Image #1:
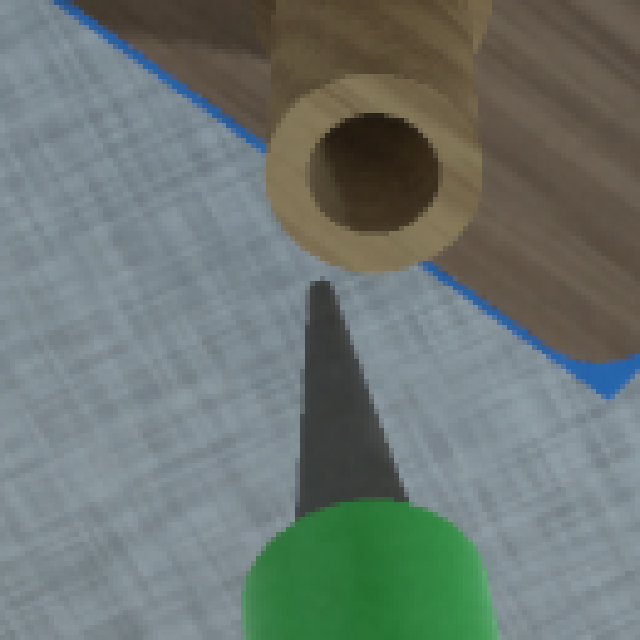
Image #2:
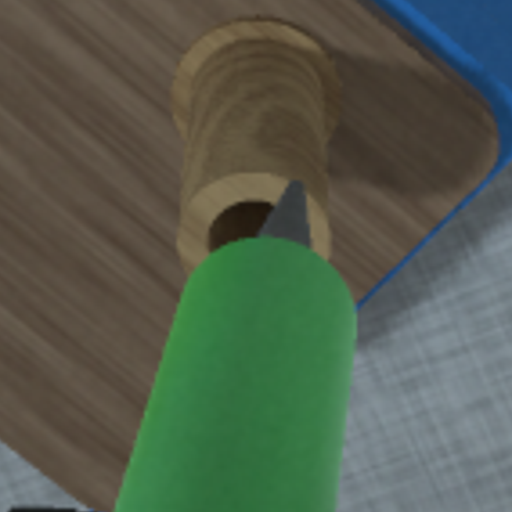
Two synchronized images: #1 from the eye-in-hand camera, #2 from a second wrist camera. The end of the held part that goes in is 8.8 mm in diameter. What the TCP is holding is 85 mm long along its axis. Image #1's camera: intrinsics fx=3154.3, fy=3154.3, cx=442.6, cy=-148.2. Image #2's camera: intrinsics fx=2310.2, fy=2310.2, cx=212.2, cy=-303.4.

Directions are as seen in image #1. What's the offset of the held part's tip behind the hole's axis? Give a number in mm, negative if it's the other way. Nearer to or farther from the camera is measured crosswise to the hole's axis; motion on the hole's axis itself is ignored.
8
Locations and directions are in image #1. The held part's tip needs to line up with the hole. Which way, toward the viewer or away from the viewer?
Toward
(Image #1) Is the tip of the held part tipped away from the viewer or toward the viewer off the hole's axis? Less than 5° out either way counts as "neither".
Toward
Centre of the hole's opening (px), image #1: [373, 174]
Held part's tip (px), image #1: [320, 289]
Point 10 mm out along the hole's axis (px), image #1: [374, 238]
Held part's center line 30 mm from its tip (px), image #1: [360, 566]
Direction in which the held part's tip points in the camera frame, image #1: [-0.12, -0.45, 0.89]
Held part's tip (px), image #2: [296, 188]
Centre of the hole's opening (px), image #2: [253, 242]
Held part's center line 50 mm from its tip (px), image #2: [248, 411]
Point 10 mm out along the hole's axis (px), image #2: [253, 293]
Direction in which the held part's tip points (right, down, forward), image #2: [0.11, -0.13, 0.98]
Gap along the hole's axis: 3 mm
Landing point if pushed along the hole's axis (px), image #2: [295, 175]
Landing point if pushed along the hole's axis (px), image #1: [321, 271]
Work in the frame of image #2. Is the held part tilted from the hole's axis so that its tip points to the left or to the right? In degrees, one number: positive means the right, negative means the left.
5
